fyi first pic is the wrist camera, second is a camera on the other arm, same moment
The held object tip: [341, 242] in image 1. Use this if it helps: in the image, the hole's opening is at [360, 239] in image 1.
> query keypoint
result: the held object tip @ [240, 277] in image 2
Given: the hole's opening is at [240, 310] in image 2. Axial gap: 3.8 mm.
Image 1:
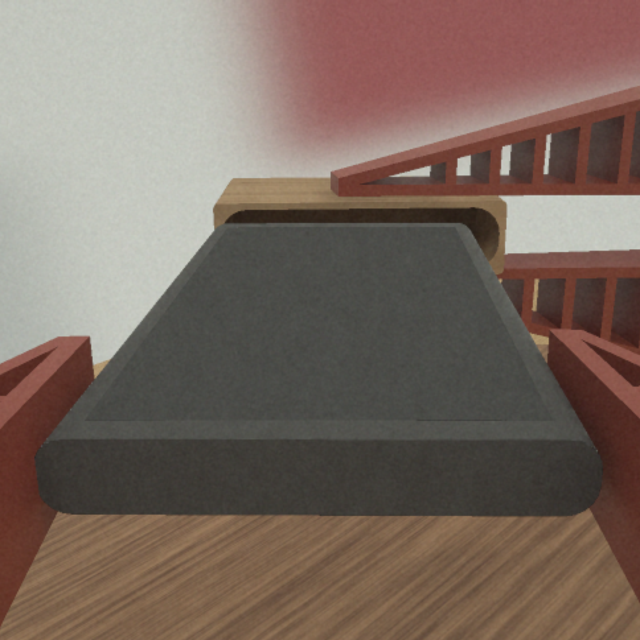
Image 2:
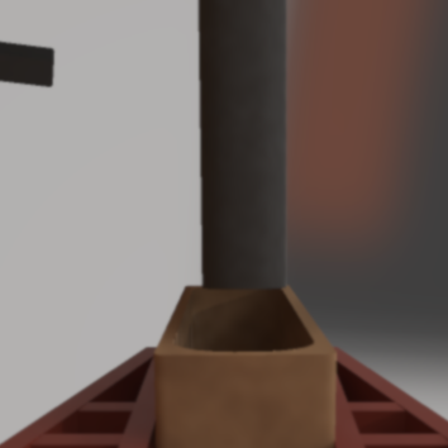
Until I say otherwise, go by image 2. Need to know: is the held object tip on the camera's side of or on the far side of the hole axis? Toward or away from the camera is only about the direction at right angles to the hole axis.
far side
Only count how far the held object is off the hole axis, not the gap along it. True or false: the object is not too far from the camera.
False
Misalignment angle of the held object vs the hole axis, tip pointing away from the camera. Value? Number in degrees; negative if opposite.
-2.7
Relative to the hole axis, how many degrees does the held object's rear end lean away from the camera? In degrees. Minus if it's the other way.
2.7
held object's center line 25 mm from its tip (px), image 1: [339, 267]
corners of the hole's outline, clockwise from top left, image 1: [220, 210], [500, 207], [497, 268], [223, 271]
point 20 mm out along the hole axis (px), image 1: [364, 257]
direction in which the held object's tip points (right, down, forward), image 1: [0.02, -0.35, 0.94]
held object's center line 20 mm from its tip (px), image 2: [239, 122]
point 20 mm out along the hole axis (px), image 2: [239, 150]
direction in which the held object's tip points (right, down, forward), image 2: [0.01, 0.99, 0.15]
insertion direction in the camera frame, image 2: [0.00, 0.98, 0.20]
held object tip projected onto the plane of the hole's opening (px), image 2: [240, 305]
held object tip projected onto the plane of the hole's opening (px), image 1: [341, 239]
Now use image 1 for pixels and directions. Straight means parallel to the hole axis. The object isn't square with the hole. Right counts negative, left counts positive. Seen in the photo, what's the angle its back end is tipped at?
2.7°
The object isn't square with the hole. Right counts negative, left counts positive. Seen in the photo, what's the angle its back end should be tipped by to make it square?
-2.7°
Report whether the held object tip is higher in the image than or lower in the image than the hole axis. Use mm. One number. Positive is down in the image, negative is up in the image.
-0.1
